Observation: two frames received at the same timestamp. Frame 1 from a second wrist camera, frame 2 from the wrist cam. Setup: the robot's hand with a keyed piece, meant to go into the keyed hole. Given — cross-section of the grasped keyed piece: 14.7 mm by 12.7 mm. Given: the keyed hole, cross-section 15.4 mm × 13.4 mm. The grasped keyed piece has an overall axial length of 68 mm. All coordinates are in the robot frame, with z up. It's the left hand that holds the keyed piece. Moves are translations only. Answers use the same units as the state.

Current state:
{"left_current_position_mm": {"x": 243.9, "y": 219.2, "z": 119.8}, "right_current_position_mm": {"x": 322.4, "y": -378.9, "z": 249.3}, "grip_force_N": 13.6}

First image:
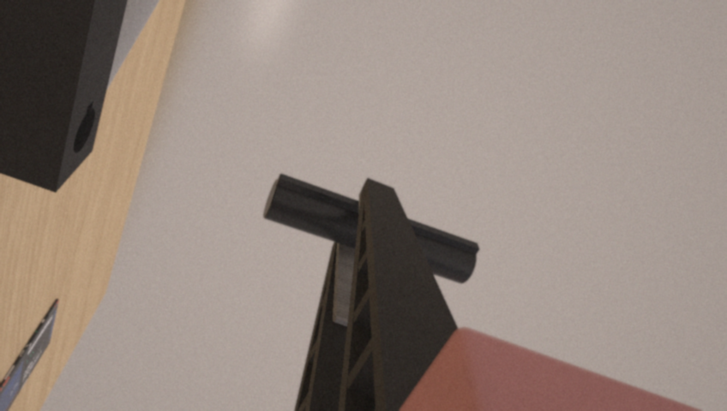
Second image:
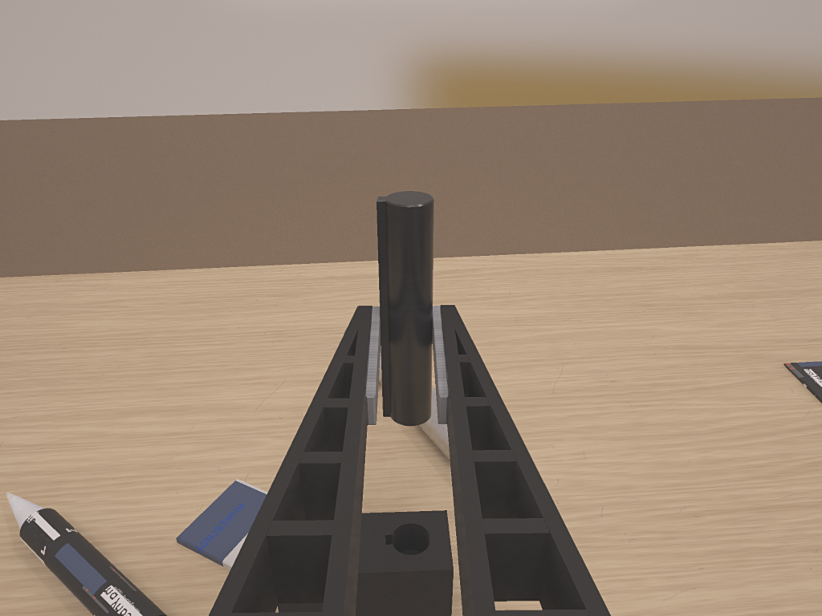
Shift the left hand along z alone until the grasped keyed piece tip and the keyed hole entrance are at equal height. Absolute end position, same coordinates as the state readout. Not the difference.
{"x": 243.9, "y": 219.2, "z": 65.8}

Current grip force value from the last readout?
13.6 N
